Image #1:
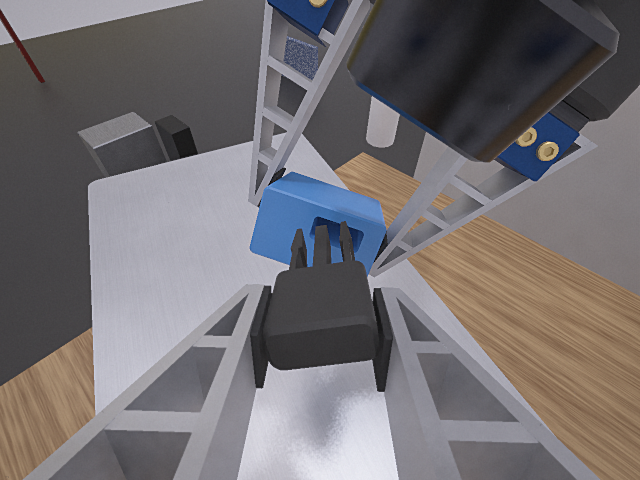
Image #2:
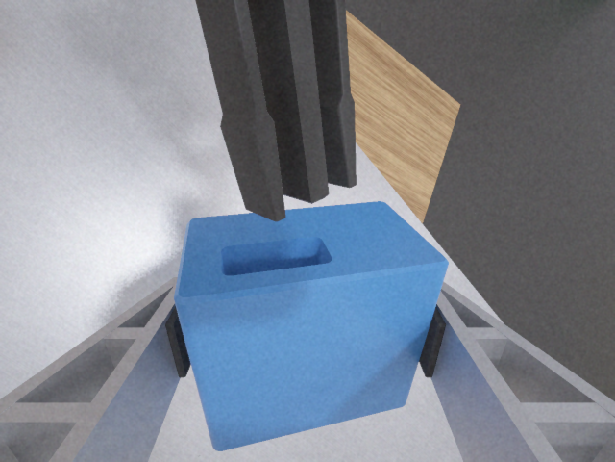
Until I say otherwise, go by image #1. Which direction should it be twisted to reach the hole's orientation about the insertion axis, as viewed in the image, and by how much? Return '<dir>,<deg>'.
clockwise,28
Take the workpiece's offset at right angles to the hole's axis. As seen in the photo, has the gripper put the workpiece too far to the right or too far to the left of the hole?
It has put it too far to the left.
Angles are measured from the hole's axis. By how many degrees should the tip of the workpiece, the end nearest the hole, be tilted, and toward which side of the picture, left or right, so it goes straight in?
7° to the right
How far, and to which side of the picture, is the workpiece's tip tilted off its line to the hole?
7° to the left
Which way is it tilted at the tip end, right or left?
left
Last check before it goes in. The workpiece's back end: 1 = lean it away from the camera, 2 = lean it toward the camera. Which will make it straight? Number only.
2
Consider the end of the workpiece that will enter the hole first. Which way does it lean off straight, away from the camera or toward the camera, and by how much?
Toward the camera, 5°
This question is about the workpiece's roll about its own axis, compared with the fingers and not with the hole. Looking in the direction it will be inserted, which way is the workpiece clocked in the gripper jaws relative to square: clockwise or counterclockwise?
Counterclockwise
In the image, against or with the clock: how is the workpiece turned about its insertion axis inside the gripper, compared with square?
against the clock
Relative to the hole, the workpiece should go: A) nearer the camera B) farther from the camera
B
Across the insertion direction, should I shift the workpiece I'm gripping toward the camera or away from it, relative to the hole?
I should shift it away from the camera.
